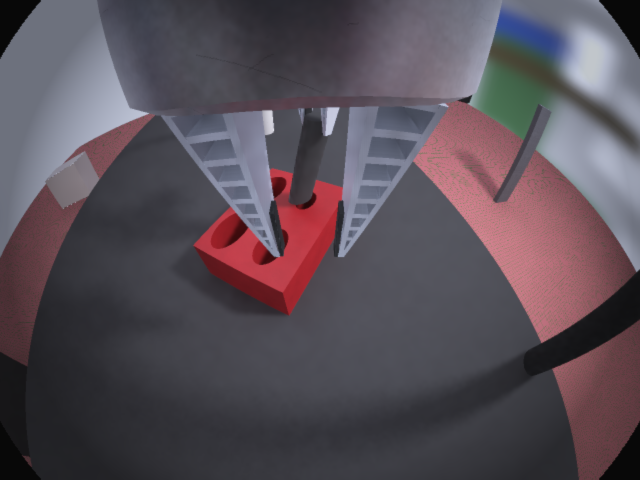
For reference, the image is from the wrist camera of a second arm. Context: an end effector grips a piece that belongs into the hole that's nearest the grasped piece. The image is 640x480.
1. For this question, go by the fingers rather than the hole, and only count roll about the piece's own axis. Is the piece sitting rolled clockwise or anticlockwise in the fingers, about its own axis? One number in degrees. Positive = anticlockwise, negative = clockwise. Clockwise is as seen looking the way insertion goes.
1
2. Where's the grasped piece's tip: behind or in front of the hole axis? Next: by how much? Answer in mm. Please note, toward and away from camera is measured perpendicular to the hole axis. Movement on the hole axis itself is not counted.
behind, 1.3 mm
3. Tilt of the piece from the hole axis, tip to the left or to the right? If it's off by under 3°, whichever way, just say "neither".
left
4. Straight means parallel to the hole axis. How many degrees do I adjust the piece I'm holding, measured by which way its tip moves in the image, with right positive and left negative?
11°
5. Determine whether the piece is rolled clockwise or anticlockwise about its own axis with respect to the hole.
clockwise
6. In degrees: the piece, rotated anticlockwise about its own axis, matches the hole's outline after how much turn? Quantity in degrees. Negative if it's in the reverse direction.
22
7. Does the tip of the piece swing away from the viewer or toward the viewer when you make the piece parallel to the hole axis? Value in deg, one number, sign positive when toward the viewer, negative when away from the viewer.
5
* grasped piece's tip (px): (300, 197)
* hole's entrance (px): (306, 200)
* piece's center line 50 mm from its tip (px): (307, 165)
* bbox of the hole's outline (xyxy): [295, 192, 316, 209]
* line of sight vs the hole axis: 50°
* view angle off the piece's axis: 46°
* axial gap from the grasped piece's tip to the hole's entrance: 3.8 mm
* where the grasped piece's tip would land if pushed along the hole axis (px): (300, 200)
